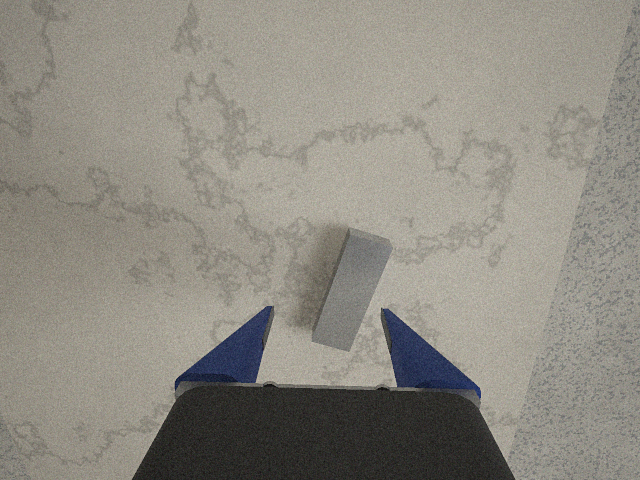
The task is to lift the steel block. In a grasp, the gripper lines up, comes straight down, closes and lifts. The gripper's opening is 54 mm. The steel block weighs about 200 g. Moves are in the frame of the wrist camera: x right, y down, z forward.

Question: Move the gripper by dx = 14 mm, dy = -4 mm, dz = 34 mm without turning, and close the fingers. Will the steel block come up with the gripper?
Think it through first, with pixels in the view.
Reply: Open fingertips: (305, 291) and (393, 292)
Their height above the table: 7 mm
Way in: clear.
The fingers overlap it by 7 mm from their tips.
Width at the pads: 27 mm
Once gripped, the pads press on it about 15° from head-on.
Weight: about 200 g
Center of mass: (349, 291), 0 mm horizontally from the middle of where it's gripped
The pads can hold that.
Answer: Yes.

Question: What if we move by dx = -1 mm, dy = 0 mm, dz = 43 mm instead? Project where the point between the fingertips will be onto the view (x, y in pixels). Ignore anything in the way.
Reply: (323, 296)

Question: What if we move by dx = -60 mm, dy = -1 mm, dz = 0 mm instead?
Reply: (209, 310)

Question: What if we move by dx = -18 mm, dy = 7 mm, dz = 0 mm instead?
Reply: (291, 325)

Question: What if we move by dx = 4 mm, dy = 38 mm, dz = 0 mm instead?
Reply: (334, 385)

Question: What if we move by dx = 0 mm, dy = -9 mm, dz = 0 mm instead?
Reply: (327, 292)
